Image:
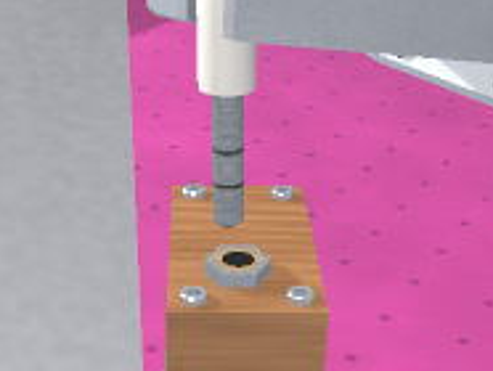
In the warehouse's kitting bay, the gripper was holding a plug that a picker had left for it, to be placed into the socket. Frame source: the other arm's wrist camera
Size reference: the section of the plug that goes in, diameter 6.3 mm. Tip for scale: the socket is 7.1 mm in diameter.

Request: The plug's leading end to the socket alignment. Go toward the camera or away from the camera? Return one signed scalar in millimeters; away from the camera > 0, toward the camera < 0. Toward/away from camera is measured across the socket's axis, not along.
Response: 2

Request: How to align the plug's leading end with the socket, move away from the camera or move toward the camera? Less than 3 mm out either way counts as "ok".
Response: ok

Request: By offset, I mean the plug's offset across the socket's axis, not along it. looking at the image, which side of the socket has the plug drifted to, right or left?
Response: left

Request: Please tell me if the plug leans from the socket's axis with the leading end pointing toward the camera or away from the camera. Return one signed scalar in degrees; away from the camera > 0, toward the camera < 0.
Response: -2

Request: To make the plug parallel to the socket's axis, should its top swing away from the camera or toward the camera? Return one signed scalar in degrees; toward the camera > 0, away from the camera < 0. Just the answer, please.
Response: 2

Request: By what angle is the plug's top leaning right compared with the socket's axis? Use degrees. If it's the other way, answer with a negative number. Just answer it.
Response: -2

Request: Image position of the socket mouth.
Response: [238, 259]

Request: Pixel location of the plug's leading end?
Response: [228, 223]

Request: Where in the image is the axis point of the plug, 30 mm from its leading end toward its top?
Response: [227, 87]

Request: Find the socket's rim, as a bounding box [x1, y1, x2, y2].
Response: [221, 251, 254, 267]

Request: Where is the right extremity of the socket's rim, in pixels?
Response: [254, 259]

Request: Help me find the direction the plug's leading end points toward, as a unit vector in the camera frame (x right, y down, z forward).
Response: [-0.04, 0.92, 0.39]

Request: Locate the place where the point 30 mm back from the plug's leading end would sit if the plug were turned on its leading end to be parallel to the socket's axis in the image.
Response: [232, 89]

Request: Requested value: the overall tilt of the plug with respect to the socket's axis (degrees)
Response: 3 deg
